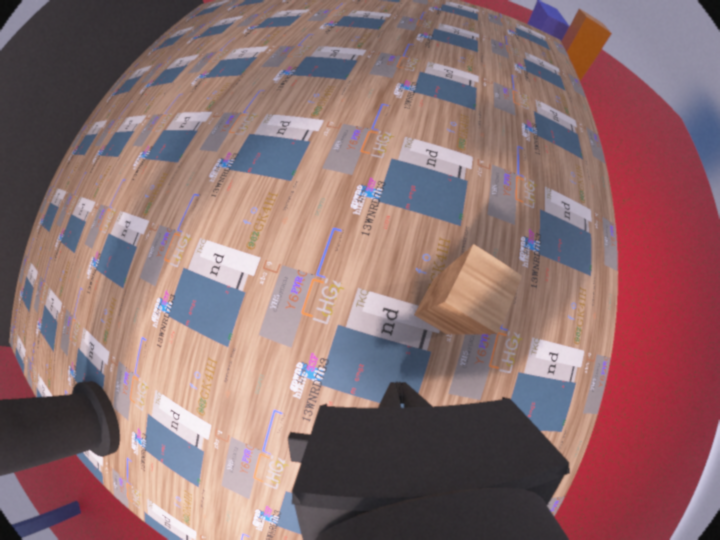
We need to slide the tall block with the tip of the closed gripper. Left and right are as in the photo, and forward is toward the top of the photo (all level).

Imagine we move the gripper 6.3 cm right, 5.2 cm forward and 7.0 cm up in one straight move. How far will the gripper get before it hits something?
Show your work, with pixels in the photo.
Path of the gripper's tip: [397, 385] to [536, 292]
Height above the table: 1.5 cm to 8.5 cm
After 6.4 cm, a finger hits the tall block at [477, 334].
Answer: About 6.4 cm

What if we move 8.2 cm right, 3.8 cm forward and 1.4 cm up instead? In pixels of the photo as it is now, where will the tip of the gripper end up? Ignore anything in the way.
[515, 324]

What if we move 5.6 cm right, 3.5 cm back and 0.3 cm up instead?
[475, 426]
